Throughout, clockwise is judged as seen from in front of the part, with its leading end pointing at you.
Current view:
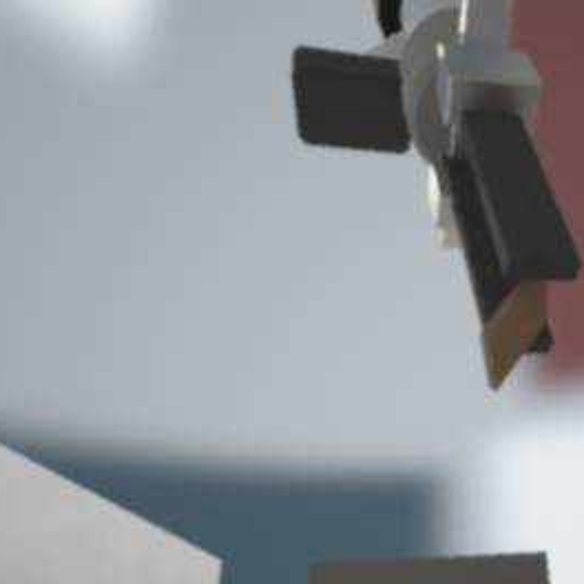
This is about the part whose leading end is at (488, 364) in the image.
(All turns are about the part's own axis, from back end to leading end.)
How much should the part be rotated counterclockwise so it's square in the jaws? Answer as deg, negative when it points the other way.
-13
